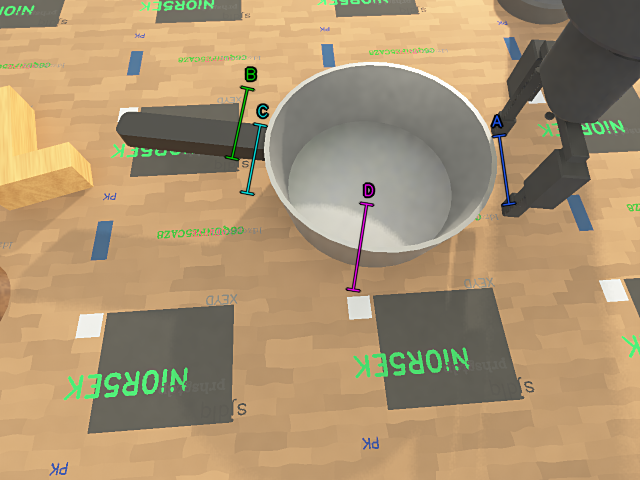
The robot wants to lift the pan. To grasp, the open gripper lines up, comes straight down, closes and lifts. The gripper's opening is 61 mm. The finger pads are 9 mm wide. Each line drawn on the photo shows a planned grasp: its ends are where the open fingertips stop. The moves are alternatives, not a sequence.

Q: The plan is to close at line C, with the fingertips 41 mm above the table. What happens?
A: It swings in the fingers, since they grip too far from its center of mass.

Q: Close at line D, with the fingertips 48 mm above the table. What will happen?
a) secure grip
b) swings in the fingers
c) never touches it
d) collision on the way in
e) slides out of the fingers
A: b
